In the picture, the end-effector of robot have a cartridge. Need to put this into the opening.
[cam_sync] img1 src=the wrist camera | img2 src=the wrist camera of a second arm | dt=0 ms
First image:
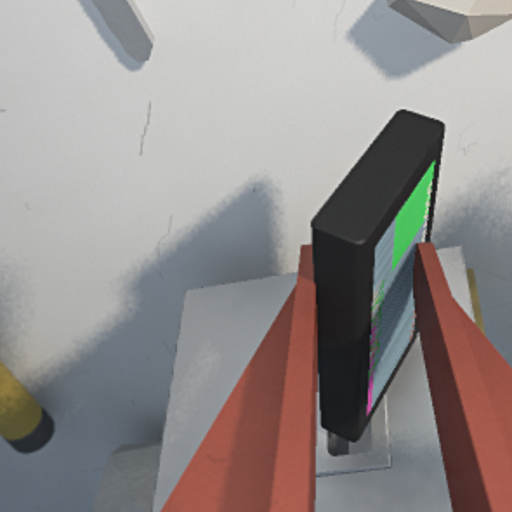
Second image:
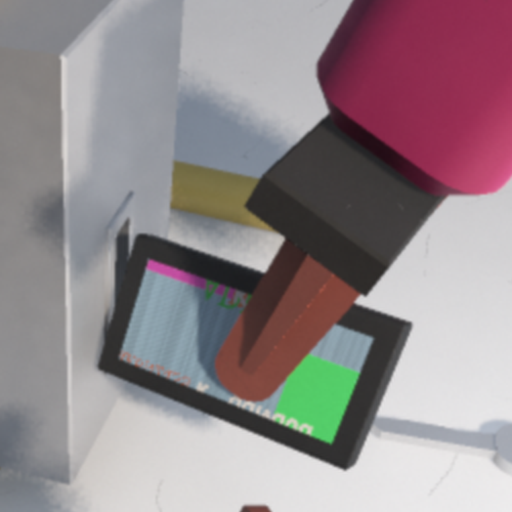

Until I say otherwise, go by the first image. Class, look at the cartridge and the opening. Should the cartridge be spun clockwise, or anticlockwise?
anticlockwise

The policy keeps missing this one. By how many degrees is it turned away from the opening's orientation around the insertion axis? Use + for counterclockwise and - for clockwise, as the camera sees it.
-29°

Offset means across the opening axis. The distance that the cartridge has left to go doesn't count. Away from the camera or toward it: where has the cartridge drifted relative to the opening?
Toward it

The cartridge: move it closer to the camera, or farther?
Farther

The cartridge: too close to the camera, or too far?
Too close

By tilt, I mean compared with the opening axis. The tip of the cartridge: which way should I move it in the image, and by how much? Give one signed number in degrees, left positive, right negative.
-12°

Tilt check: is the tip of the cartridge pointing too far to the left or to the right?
left

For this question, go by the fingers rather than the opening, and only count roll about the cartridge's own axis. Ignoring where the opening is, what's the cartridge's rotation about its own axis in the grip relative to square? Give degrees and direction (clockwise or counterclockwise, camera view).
29° clockwise

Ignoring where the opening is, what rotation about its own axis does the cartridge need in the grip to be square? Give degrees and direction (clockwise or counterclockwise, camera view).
29° counterclockwise

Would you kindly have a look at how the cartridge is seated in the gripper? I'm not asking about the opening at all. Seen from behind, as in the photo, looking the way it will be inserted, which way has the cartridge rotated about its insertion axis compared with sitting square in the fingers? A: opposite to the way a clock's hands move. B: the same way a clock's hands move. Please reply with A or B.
B

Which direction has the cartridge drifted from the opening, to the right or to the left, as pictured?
It has drifted to the right.

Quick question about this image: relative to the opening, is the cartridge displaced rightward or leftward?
It's displaced rightward.

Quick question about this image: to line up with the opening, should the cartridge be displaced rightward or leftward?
It should be displaced leftward.
